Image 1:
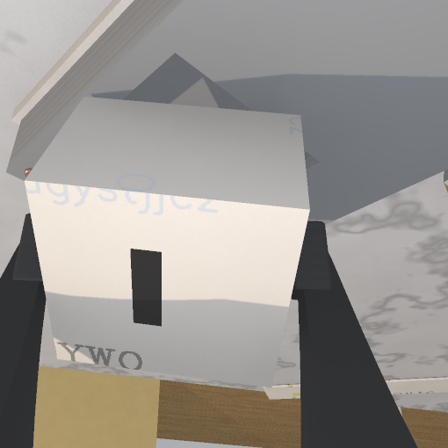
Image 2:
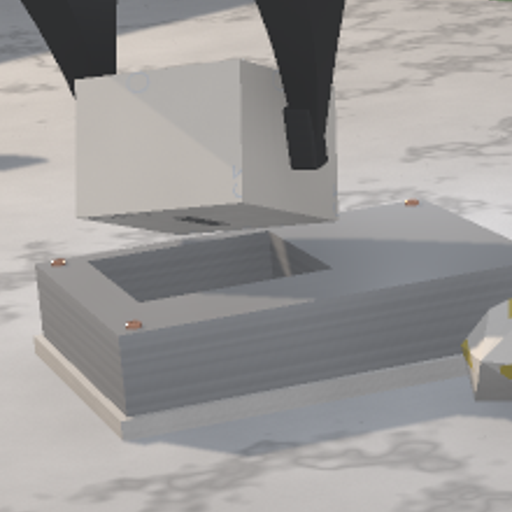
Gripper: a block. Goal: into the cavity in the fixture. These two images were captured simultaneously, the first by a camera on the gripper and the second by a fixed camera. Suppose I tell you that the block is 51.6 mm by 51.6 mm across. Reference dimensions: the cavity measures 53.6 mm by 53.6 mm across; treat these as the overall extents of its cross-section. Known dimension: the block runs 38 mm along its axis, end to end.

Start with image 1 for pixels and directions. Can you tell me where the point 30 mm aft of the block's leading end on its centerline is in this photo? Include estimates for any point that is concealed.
(168, 272)
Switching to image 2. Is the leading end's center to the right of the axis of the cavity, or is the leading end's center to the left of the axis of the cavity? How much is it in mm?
right, 1.8 mm
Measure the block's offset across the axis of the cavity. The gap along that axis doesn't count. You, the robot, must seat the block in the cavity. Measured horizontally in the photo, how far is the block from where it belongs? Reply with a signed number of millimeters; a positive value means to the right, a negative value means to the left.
+1.8 mm
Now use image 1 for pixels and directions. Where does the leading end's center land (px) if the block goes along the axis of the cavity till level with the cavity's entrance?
(188, 159)
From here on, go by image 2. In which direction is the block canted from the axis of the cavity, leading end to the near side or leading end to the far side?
near side
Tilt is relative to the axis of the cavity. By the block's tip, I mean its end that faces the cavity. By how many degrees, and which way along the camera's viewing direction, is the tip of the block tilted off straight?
20° toward the camera
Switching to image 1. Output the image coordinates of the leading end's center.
(186, 195)
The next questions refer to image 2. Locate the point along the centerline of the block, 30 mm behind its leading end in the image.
(207, 110)
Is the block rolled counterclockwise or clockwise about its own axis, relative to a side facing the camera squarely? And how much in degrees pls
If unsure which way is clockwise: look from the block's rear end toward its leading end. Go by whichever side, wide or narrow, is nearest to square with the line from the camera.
clockwise, 31°
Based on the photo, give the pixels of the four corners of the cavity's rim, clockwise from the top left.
(86, 261), (268, 230), (333, 268), (139, 302)
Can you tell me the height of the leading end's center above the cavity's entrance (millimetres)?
12.3 mm
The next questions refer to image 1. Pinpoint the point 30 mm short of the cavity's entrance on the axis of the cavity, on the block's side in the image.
(179, 255)
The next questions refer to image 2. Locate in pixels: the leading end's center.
(209, 219)
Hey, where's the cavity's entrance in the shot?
(207, 264)
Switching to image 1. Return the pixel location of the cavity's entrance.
(183, 162)
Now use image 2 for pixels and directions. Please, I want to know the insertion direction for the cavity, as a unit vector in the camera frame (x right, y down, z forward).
[0.10, 0.98, 0.18]
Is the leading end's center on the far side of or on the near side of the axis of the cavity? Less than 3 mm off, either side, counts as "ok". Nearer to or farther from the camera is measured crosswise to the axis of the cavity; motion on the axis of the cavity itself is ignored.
ok
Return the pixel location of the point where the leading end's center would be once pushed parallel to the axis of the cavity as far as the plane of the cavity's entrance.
(213, 263)
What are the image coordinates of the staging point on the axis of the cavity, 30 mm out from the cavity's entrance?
(196, 156)
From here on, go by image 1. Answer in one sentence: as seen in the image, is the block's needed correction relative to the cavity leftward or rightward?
Its needed correction is leftward.
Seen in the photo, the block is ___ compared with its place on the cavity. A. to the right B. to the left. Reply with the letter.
A
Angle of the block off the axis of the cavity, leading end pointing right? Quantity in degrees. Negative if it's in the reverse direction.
6
